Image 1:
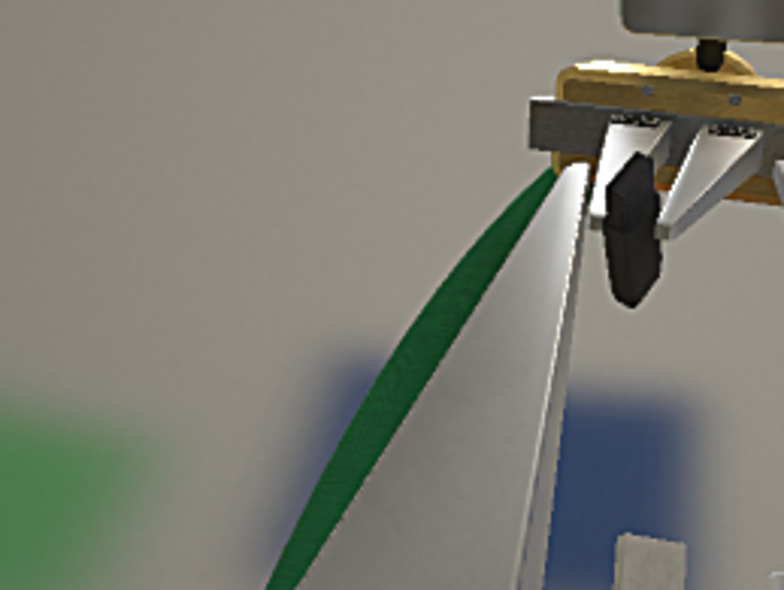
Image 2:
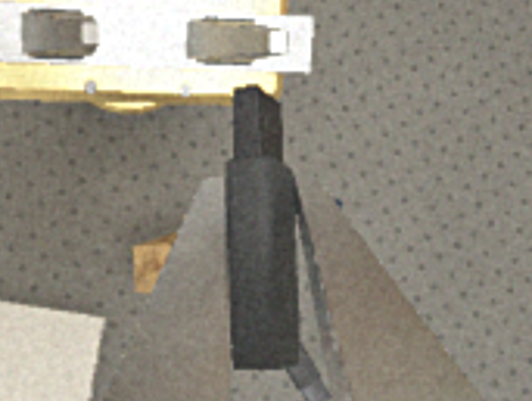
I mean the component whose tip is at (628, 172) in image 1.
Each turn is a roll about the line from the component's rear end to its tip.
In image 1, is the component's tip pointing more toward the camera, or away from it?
toward

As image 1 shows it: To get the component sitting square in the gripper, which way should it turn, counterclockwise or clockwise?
counterclockwise

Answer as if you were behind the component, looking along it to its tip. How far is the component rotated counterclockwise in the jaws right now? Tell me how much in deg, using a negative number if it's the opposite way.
23

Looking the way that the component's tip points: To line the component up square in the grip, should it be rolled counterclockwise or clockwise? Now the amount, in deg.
clockwise, 23°
